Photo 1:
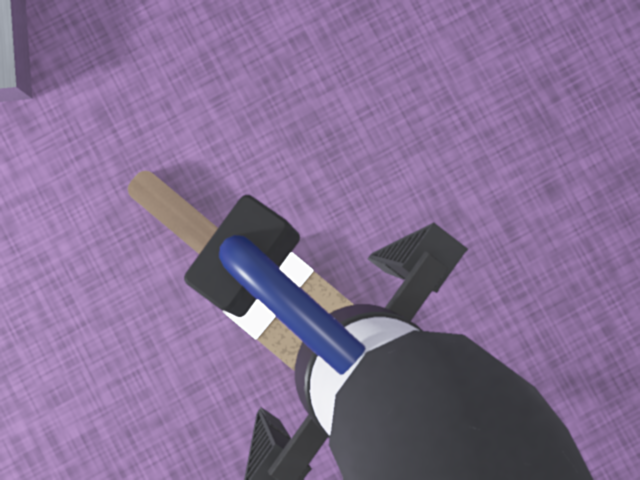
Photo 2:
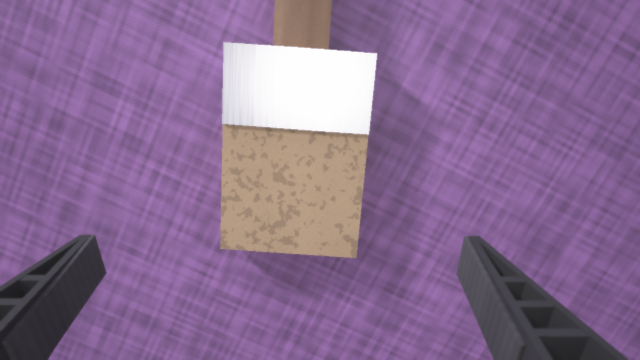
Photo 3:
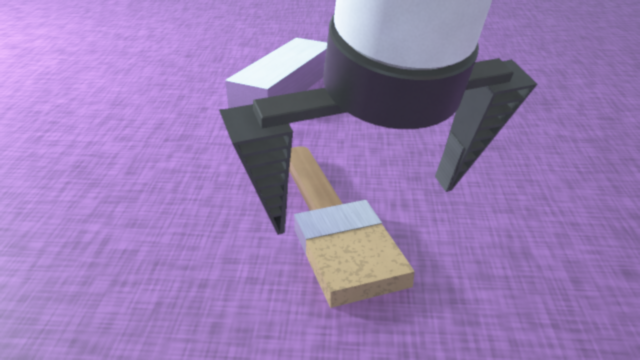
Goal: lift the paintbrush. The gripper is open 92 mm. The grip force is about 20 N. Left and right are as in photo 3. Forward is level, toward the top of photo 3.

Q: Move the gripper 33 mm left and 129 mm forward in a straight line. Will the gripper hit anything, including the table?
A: No
